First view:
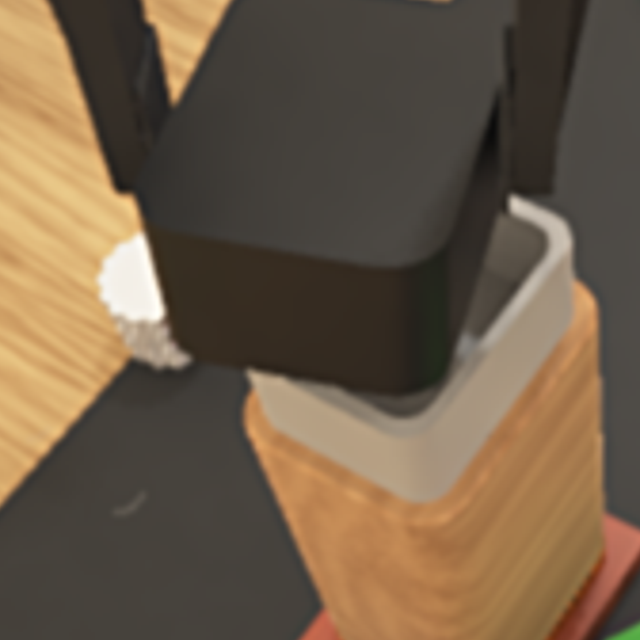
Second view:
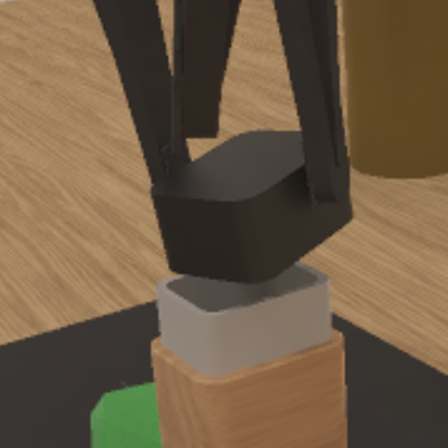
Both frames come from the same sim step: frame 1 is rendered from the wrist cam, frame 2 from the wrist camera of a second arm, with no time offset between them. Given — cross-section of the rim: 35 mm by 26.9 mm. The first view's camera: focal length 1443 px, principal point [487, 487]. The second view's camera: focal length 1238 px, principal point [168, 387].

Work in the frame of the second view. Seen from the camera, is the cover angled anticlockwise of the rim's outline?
Yes

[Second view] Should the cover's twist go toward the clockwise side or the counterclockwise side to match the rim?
clockwise

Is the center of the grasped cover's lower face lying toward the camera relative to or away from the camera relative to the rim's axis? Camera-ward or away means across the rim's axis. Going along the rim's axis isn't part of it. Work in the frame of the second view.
toward

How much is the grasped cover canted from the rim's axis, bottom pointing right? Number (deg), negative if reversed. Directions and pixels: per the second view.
7

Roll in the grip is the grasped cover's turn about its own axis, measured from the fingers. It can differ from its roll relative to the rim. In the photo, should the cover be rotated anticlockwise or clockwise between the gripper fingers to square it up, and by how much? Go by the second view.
It should be rotated 13° anticlockwise between the fingers.

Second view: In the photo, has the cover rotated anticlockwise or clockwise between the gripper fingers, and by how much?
It has rotated 13° clockwise between the fingers.

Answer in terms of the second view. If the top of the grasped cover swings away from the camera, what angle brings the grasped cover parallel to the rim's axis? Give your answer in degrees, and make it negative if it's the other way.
2
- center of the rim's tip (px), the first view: [405, 287]
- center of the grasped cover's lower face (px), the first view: [345, 247]
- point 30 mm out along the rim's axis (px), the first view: [364, 102]
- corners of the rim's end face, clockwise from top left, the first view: [396, 144], [583, 228], [415, 450], [223, 348]
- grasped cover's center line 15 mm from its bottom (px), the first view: [335, 143]
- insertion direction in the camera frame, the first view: [0.09, 0.49, 0.87]
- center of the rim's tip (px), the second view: [241, 281]
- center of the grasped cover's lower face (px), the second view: [261, 242]
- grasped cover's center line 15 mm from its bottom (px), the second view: [249, 181]
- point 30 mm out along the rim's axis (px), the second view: [232, 157]
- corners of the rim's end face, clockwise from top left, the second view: [149, 284], [274, 248], [336, 279], [204, 319]
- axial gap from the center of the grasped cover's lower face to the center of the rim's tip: 9.8 mm
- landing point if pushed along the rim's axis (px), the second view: [264, 281]
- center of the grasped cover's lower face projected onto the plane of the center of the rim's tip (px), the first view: [360, 300]
